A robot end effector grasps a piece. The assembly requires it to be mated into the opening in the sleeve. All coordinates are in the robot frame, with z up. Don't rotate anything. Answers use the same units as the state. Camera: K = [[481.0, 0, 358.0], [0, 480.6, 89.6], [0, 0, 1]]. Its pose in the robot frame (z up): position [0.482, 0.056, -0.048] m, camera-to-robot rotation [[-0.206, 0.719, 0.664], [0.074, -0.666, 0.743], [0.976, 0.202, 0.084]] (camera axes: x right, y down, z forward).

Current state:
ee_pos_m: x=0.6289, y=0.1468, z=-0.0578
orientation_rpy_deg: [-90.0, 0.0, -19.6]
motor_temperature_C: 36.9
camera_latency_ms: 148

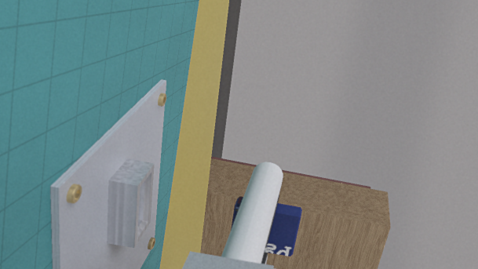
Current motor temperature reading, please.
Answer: 36.9 C
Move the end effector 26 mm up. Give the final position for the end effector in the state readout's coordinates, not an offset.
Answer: x=0.6289, y=0.1468, z=-0.0318
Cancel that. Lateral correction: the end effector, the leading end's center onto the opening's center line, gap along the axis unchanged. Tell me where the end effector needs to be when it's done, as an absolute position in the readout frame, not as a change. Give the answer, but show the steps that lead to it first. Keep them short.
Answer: Now at x=0.6289, y=0.1468, z=-0.0578
Move by x=0.0002, y=0.0000, z=0.0000
x: 0.6289 + 0.0002 = 0.6291
y: 0.1468 + 0.0000 = 0.1468
z: -0.0578 + 0.0000 = -0.0578
=> x=0.6291, y=0.1468, z=-0.0578
